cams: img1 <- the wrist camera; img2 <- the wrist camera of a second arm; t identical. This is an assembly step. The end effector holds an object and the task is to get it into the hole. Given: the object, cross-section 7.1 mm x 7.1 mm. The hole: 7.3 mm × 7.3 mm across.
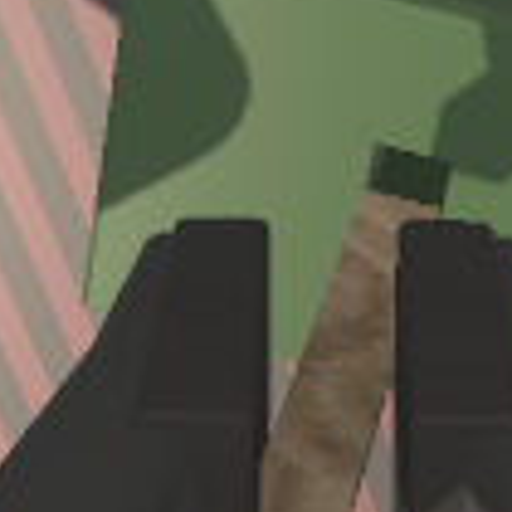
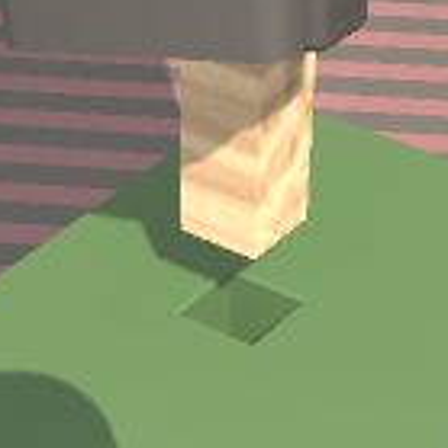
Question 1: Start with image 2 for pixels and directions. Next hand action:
It's lined up and straight, so guide it straight in.

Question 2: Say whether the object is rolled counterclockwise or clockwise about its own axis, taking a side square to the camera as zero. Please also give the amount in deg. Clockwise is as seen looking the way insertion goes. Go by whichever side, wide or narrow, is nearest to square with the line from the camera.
clockwise, 35°

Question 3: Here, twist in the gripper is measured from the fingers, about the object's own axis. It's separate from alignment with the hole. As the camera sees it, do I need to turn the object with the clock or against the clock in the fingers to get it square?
against
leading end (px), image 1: (393, 230)
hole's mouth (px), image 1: (407, 187)
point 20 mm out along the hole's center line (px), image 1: (368, 304)
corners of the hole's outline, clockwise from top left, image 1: (377, 145), (452, 164), (437, 228), (363, 209)
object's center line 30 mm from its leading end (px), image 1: (326, 432)
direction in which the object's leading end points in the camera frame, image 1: [0.20, -0.41, 0.89]
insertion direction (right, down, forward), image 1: [0.20, -0.41, 0.89]
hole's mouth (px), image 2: (241, 305)
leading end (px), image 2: (243, 223)
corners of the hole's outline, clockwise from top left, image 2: (179, 310), (231, 269), (303, 299), (251, 342)
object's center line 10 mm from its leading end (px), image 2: (246, 111)
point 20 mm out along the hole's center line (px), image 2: (247, 86)
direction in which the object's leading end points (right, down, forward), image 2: [0.03, 0.72, 0.70]
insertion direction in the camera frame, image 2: [0.03, 0.72, 0.70]
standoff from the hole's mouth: 8 mm
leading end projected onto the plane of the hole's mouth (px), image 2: (241, 304)
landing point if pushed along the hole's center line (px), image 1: (408, 187)
